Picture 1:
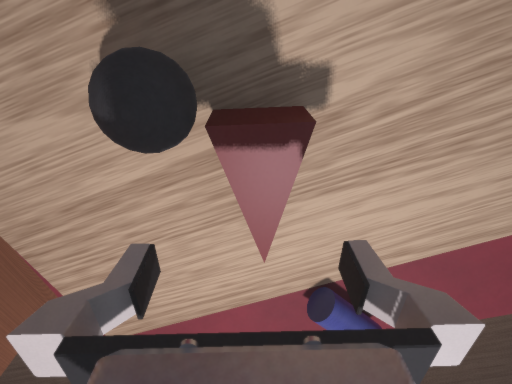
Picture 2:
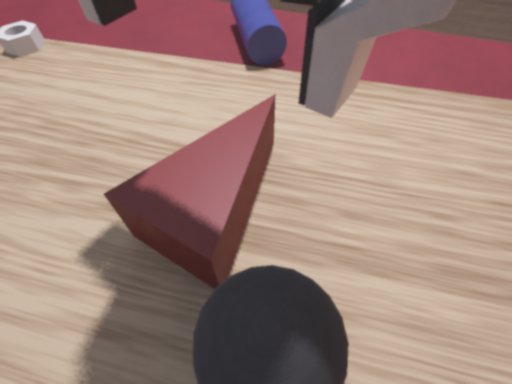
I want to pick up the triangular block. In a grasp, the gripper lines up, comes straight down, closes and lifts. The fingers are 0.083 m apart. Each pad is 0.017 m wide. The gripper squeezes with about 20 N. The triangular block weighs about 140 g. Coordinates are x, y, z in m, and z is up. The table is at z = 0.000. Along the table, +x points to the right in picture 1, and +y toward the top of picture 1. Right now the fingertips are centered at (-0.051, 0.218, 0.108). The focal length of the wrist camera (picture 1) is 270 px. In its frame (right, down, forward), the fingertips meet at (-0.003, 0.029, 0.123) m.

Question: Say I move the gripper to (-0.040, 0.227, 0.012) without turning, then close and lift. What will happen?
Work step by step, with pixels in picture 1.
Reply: Open fingertips: (208, 157) and (318, 157)
Their height above the table: 0.012 m
Way in: clear.
The fingers overlap it by 0.032 m from their tips.
Width at the pads: 0.049 m
Once gripped, the pads press on it about 15° from head-on.
Weight: about 140 g
Center of mass: (260, 166), 0.003 m horizontally from the middle of where it's gripped
The pads can hold that.
Answer: It's held firmly, and lifts cleanly.
